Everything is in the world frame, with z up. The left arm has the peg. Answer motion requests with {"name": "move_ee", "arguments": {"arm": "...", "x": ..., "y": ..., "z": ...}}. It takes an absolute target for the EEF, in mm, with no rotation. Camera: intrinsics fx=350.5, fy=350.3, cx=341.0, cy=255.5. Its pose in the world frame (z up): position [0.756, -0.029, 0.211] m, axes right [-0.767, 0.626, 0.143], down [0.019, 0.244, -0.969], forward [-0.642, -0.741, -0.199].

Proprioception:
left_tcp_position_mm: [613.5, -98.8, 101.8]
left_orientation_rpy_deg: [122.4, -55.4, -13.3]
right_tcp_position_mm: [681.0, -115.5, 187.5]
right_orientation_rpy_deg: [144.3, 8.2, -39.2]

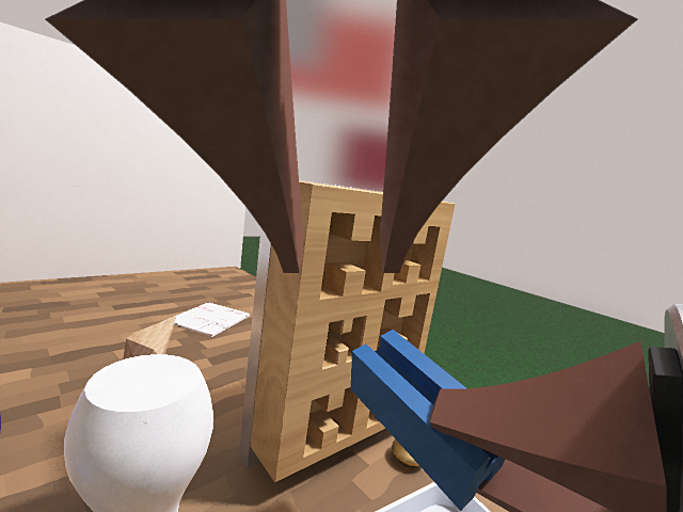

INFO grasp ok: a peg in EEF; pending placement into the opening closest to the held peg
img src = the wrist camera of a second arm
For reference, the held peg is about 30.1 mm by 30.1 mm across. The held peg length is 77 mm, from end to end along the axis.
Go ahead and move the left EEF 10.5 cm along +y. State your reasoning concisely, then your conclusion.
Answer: Now at [613.5, -98.8, 101.8]
Move by [0.0, 105.0, 0.0]
x: 613.5 + 0.0 = 613.5
y: -98.8 + 105.0 = 6.2
z: 101.8 + 0.0 = 101.8
Final answer: {"name": "move_ee", "arguments": {"arm": "left", "x": 613.5, "y": 6.2, "z": 101.8}}

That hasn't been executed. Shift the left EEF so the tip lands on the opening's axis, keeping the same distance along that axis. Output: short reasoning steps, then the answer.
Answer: Now at [613.5, -98.8, 101.8]
Move by [-7.9, 0.0, -5.5]
x: 613.5 - 7.9 = 605.6
y: -98.8 + 0.0 = -98.8
z: 101.8 - 5.5 = 96.3
Final answer: {"name": "move_ee", "arguments": {"arm": "left", "x": 605.6, "y": -98.8, "z": 96.3}}

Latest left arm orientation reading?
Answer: [122.4, -55.4, -13.3]
